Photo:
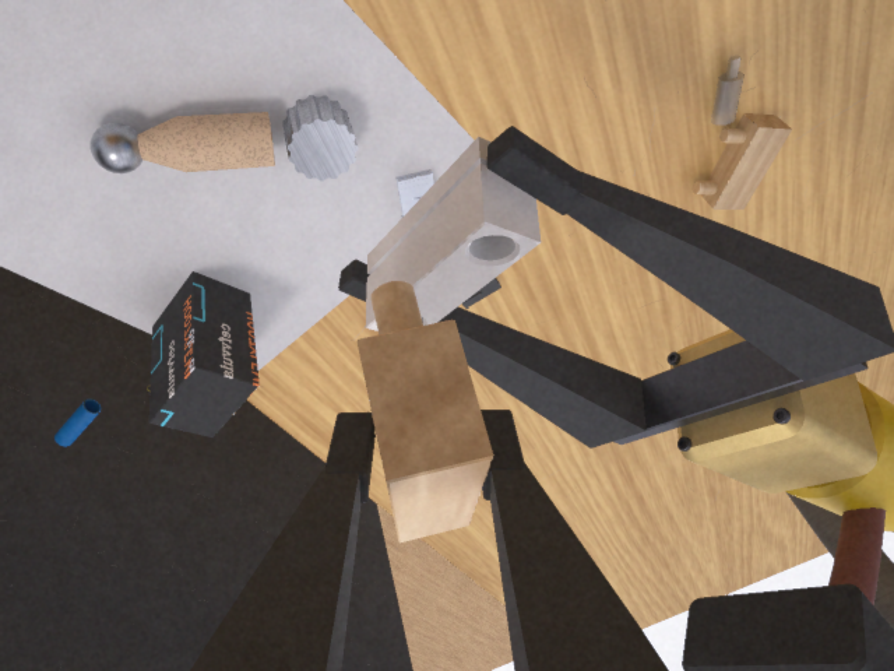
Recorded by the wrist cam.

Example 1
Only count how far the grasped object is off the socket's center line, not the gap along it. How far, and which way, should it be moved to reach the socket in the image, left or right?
11.3 mm right
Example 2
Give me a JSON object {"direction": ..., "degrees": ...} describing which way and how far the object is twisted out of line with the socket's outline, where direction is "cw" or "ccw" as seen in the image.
{"direction": "ccw", "degrees": 31}
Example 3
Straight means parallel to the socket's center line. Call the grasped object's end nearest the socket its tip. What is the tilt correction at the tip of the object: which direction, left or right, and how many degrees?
Right, 12°
